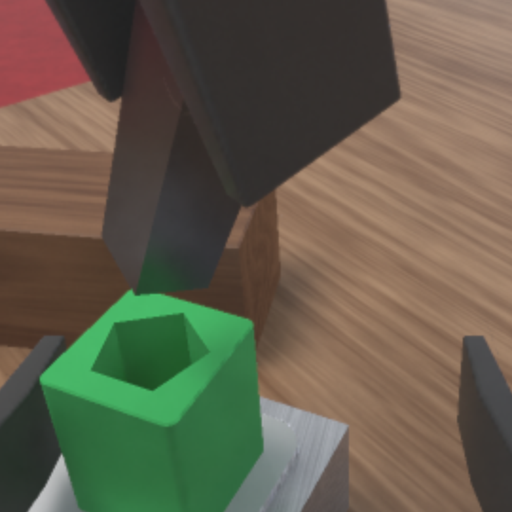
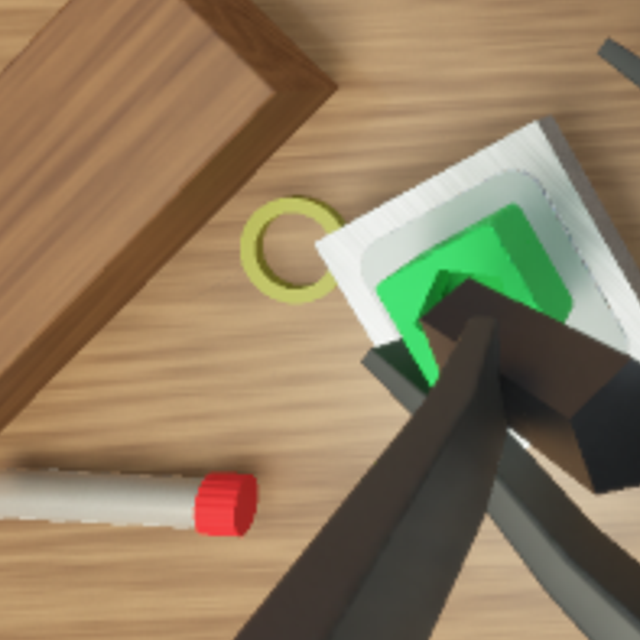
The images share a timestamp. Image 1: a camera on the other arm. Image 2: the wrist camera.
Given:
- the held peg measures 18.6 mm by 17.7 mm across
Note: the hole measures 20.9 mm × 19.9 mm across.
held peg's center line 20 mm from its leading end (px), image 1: [182, 179]
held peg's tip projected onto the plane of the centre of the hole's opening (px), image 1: [181, 358]
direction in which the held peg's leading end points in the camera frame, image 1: [-0.32, 0.48, 0.82]
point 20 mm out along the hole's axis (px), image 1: [133, 259]
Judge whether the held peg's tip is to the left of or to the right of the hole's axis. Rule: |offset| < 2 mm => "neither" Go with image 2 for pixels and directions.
right
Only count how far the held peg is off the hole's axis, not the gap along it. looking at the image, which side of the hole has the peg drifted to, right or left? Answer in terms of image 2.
right
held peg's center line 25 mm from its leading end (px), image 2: [520, 359]
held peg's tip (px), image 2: [469, 329]
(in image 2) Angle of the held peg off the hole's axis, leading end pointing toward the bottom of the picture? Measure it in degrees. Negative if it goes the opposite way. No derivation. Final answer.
1
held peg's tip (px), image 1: [163, 247]
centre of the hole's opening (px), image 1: [150, 348]
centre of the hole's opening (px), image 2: [465, 315]
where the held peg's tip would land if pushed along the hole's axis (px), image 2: [493, 300]
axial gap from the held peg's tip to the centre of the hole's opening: 24 mm
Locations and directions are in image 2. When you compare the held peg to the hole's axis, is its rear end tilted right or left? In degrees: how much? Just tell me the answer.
right, 30°
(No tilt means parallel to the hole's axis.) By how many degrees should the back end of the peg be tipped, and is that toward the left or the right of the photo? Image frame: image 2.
30°, toward the left.
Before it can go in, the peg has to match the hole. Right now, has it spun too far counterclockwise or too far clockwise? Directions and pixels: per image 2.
clockwise
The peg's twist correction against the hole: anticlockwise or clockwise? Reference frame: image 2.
The twist correction is anticlockwise.
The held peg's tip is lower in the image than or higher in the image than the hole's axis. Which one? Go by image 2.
higher
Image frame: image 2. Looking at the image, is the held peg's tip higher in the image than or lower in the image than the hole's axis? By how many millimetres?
higher, 3 mm
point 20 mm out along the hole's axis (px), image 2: [443, 339]
